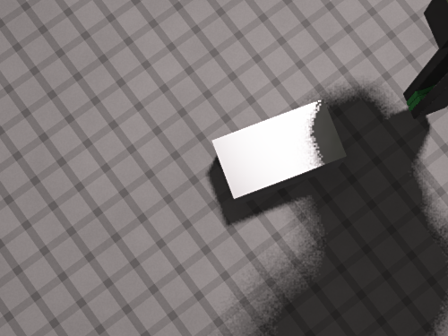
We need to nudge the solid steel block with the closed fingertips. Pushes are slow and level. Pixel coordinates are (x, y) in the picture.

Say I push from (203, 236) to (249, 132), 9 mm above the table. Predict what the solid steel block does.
It slides, and turns clockwise by about 30° (seen from above).

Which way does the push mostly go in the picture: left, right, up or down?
up
